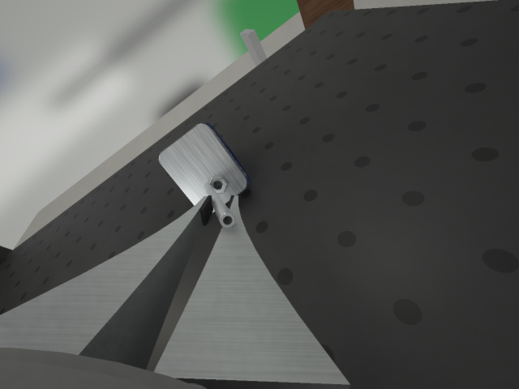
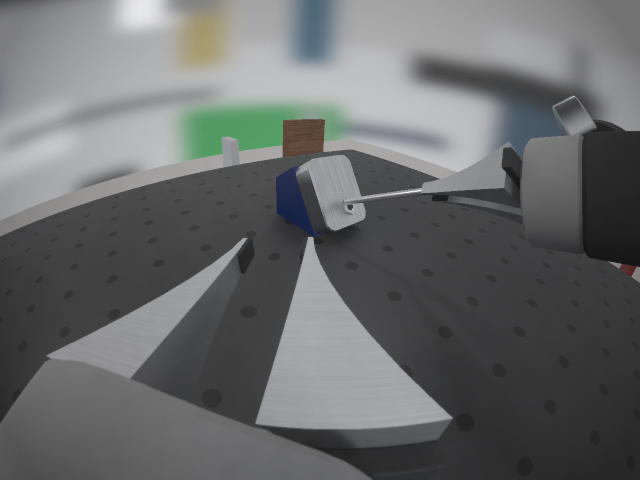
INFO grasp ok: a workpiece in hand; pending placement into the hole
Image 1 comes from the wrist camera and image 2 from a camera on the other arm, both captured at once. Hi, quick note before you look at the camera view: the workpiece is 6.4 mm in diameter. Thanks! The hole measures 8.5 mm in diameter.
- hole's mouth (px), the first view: (217, 185)
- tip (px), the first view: (207, 186)
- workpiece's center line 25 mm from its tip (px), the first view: (209, 189)
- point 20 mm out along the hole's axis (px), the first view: (215, 188)
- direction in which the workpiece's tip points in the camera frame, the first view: [-0.28, -0.16, 0.95]
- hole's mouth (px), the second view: (350, 206)
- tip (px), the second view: (345, 202)
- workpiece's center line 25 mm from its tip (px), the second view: (366, 199)
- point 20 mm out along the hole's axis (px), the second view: (364, 202)
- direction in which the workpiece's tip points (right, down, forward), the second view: [-0.75, 0.04, 0.66]
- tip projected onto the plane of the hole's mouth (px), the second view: (343, 202)
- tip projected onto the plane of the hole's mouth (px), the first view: (207, 185)

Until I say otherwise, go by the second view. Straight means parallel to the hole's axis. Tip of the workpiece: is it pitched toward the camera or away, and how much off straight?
Toward, 12°

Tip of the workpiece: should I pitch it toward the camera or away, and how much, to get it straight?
Away, 12°

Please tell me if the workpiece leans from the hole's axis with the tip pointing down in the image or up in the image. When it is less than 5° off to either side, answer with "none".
up

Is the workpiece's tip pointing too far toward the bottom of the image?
No

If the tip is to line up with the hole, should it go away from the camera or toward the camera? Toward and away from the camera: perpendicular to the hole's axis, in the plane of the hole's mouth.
away

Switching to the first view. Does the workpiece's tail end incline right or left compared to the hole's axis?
right
